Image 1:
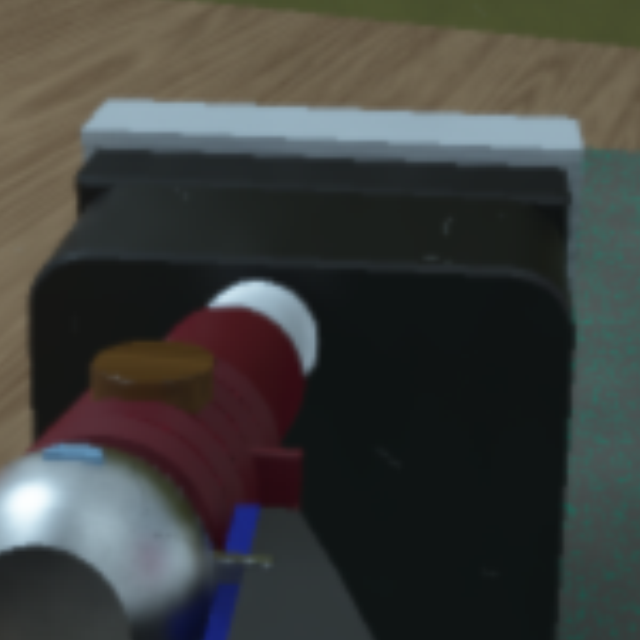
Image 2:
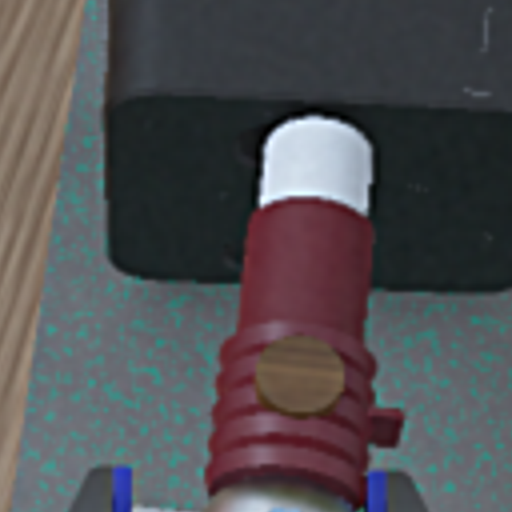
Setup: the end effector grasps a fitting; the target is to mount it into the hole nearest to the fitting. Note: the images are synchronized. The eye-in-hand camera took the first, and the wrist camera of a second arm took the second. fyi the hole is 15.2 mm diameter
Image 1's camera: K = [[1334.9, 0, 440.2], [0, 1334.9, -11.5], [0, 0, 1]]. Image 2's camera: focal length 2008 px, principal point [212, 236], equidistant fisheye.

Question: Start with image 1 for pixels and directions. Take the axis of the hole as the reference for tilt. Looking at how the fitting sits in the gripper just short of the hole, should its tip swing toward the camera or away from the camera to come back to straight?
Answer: Its tip should swing 7° toward the camera.

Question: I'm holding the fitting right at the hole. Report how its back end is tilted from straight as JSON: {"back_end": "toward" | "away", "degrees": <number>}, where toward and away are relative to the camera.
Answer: {"back_end": "toward", "degrees": 7}

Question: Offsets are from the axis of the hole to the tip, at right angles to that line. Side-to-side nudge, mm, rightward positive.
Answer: -2 mm

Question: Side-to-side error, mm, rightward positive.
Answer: 2 mm

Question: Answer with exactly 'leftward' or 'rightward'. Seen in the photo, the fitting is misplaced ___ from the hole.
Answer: rightward

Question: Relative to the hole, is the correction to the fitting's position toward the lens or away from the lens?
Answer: Away from the lens

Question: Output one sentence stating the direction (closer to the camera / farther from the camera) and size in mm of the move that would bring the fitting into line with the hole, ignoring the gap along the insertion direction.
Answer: Move it 7 mm farther from the camera.

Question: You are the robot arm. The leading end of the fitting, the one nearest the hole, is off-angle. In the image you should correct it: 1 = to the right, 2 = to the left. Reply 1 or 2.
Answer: 2

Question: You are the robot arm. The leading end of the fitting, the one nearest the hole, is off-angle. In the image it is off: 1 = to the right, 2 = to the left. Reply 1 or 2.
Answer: 1

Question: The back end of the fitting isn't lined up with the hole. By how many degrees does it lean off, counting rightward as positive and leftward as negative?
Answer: -7°
